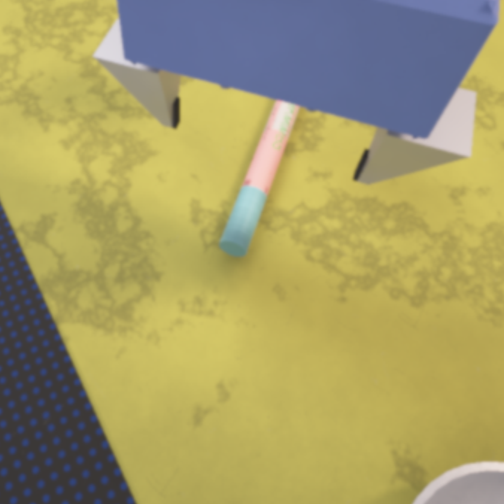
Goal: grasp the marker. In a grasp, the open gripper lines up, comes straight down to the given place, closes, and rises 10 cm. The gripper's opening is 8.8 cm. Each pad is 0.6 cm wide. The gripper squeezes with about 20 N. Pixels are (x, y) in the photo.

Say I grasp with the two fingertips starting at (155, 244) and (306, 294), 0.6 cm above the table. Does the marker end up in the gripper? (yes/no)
no
